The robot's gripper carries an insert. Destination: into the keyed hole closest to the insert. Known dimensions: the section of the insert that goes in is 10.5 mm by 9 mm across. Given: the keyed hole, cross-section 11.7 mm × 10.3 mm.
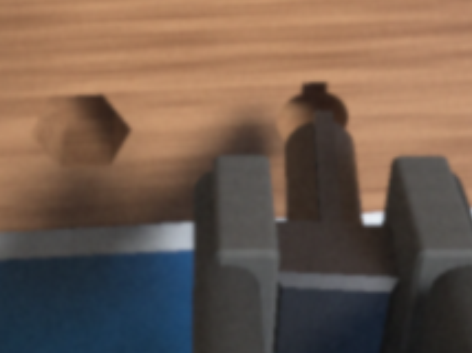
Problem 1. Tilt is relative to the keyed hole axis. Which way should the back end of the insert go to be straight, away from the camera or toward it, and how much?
Away from the camera, 2 degrees.
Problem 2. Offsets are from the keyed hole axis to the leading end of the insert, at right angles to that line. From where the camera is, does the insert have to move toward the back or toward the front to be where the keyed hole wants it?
back
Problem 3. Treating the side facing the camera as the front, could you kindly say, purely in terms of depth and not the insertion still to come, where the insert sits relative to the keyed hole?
In front of it
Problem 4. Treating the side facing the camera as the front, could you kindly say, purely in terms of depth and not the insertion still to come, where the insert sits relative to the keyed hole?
In front of it
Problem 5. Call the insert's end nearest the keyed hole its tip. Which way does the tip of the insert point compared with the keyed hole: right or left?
Right
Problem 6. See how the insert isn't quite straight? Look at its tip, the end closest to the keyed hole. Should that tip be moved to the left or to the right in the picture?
Left
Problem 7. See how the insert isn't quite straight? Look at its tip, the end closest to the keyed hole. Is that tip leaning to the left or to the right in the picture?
Right
